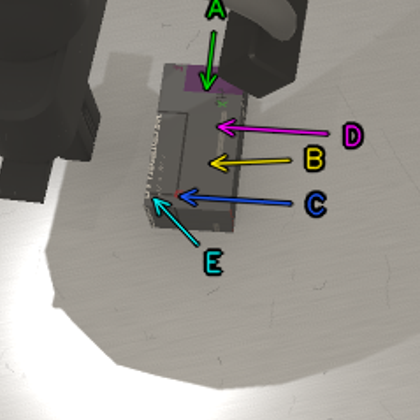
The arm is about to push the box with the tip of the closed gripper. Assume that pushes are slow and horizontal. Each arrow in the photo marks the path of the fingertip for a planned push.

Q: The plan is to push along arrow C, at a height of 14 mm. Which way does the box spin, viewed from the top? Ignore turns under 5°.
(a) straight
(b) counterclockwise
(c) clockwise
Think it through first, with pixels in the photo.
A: The push goes from [290, 203] to [181, 196].
In the photo, it goes mostly left.
The center of mass is at [198, 147].
The push's line passes below the center of mass.
Pushing left, below the center of mass, turns it clockwise.
Answer: c
